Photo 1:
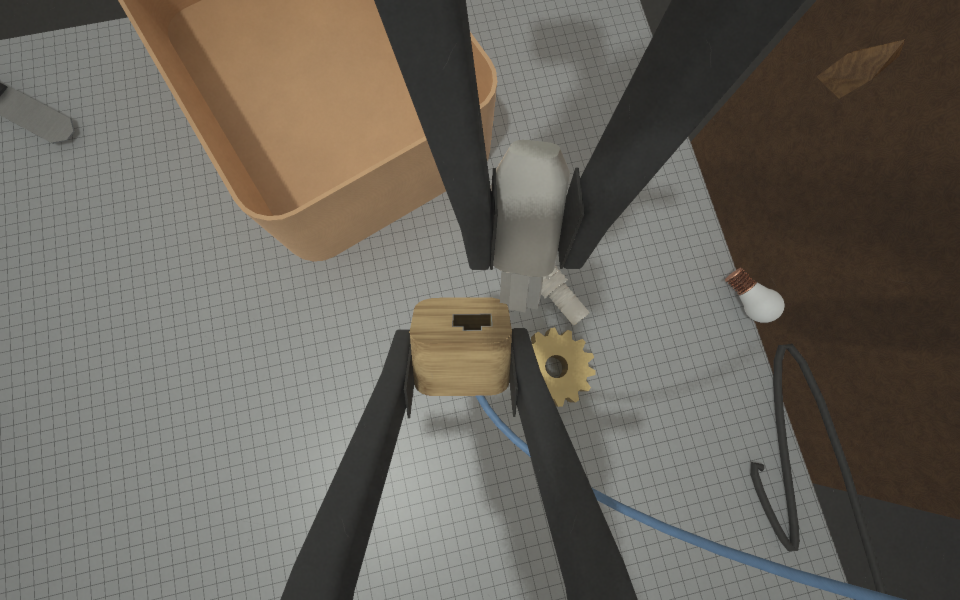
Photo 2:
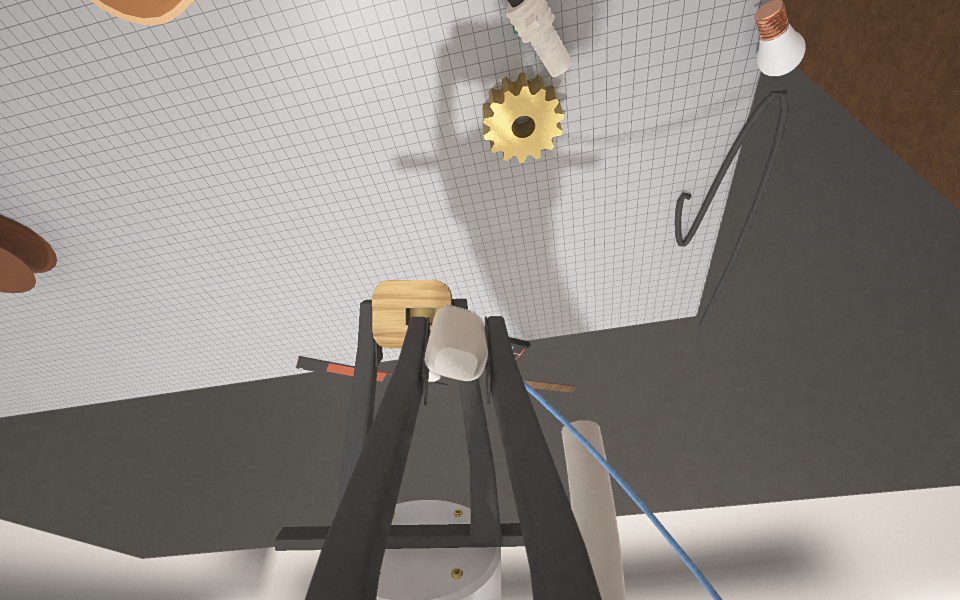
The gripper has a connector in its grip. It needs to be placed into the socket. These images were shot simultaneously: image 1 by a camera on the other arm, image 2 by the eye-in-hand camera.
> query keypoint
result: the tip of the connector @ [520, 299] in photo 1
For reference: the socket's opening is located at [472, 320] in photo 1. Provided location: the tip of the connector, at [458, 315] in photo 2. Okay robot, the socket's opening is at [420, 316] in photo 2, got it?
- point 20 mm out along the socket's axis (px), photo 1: [471, 262]
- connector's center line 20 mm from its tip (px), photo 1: [525, 246]
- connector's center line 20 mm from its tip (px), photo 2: [457, 332]
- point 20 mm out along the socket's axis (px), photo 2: [415, 320]
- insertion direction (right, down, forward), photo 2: [-0.02, -0.03, 1.00]
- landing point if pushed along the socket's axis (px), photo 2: [458, 314]
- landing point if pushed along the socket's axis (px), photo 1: [519, 318]
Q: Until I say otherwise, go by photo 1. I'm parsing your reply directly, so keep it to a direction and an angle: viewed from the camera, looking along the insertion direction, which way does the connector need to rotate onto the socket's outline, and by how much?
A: counterclockwise 16°
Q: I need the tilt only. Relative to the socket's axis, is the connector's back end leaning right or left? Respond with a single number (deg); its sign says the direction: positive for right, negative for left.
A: 1
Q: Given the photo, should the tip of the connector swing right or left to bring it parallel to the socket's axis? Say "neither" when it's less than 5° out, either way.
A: neither
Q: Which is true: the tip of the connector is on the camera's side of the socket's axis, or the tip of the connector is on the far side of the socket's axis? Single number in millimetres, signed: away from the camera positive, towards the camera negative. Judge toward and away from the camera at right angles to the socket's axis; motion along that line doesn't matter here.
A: 1.8
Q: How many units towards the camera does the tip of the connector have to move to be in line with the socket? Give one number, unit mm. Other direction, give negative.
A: 1.8
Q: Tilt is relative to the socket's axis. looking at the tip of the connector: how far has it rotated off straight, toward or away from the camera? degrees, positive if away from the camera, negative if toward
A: +13°
